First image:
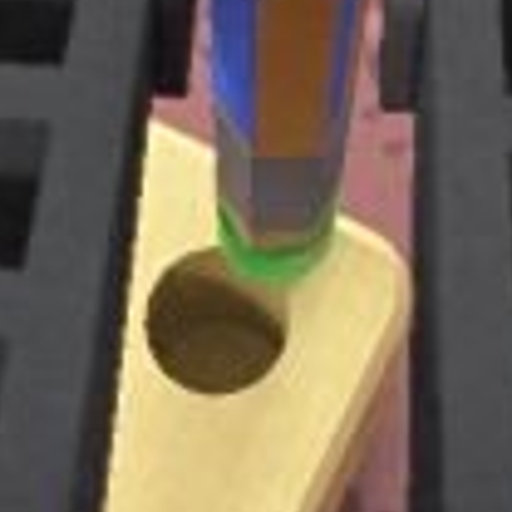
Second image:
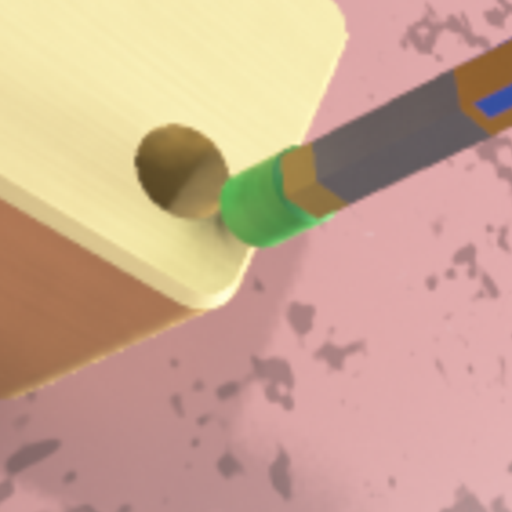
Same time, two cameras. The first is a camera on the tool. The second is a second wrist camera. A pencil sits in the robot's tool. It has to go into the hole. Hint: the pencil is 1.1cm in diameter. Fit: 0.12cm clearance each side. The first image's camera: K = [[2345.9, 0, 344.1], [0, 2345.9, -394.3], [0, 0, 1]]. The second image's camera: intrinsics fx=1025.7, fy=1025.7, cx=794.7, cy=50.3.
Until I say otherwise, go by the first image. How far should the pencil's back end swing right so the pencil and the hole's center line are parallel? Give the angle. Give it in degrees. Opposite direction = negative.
0
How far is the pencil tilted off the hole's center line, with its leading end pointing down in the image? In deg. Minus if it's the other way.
-1
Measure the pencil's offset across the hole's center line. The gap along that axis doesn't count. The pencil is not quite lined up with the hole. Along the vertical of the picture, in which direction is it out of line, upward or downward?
Upward
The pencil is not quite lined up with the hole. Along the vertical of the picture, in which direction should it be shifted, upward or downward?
Downward
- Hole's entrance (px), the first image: (217,320)
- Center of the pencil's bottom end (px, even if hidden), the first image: (275,225)
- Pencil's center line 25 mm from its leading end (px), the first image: (280,152)
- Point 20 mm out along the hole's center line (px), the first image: (213,264)
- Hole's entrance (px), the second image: (184,171)
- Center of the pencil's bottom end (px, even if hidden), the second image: (252,211)
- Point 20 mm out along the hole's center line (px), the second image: (294,113)
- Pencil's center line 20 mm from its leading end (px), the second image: (358,158)
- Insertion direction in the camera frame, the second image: [-0.87, 0.39, 0.30]
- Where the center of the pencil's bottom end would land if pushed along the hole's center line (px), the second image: (240,217)
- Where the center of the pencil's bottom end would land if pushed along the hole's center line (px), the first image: (275,231)
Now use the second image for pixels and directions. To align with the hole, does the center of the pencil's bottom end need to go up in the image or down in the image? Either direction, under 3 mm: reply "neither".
Up
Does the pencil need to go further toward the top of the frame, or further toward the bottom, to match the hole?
Further toward the top
